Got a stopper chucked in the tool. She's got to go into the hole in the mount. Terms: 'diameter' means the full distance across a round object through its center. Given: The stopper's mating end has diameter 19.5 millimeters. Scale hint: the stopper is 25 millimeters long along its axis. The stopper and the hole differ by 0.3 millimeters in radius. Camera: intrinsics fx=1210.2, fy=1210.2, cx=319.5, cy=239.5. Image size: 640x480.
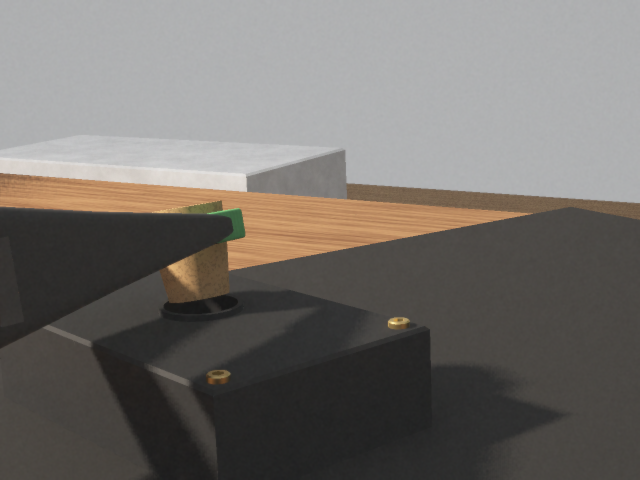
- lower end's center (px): [199, 297]
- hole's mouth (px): [200, 303]
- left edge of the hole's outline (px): [163, 306]
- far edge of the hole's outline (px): [200, 294]
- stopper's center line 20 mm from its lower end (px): [186, 224]
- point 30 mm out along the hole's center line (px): [193, 194]
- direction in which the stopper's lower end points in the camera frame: [0.17, 0.98, 0.05]
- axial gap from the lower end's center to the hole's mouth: 1.9 mm
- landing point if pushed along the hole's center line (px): [200, 303]

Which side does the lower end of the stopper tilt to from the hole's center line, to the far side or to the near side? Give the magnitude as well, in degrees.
near side, 10°

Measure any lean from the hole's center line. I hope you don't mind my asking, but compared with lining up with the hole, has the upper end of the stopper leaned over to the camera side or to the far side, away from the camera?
Far side

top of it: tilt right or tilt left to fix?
right

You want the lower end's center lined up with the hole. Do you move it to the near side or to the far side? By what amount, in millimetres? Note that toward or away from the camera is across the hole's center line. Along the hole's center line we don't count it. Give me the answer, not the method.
far side, 0.1 mm
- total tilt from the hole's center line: 12°
